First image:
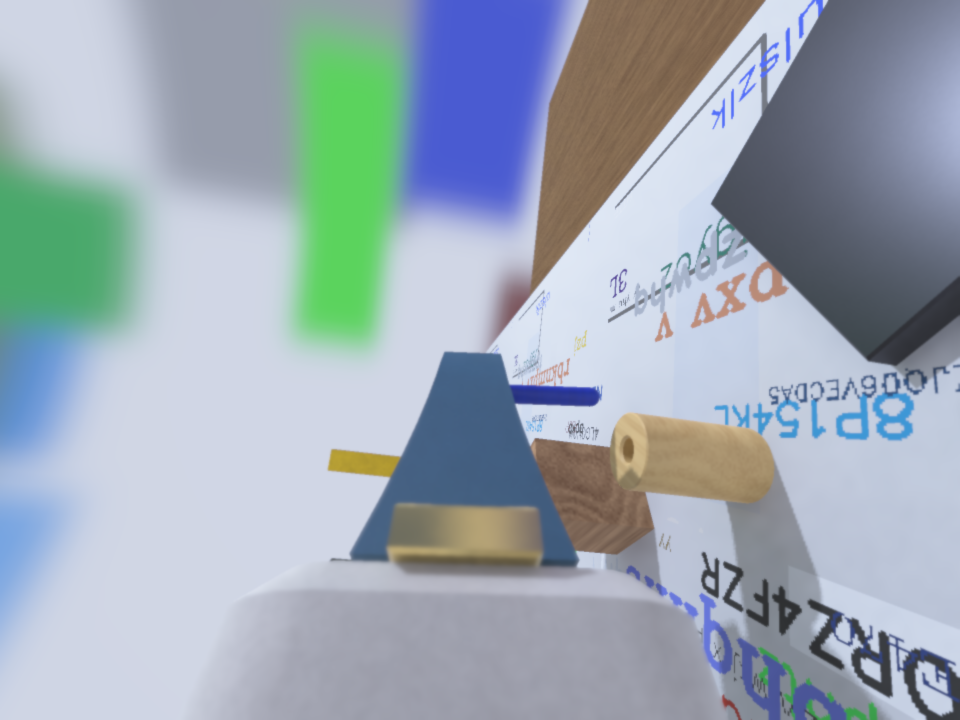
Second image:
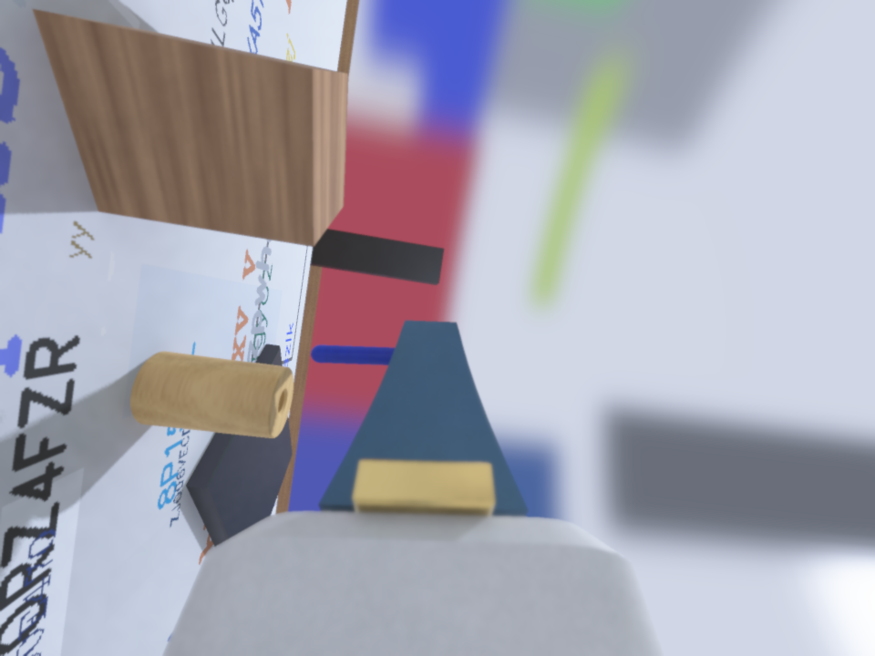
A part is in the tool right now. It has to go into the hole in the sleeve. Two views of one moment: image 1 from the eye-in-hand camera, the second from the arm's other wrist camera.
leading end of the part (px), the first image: [599, 397]
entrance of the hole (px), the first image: [626, 450]
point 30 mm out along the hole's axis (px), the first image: [524, 437]
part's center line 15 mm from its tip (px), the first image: [553, 395]
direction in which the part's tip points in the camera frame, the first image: [1.00, 0.04, 0.02]
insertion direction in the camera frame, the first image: [0.98, 0.14, 0.11]
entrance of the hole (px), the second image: [282, 402]
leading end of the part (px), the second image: [311, 353]
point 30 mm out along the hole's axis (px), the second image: [379, 413]
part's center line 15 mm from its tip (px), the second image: [353, 355]
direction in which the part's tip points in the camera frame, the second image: [-1.00, -0.04, -0.02]
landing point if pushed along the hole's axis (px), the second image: [302, 352]
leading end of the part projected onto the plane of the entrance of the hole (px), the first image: [608, 398]
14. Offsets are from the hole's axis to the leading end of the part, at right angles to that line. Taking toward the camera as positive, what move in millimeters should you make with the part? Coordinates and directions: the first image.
15 mm
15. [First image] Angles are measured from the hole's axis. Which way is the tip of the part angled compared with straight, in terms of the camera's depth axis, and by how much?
Toward the camera, 6°
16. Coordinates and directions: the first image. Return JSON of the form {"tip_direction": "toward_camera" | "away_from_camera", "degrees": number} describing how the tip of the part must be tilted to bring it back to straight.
{"tip_direction": "away_from_camera", "degrees": 6}
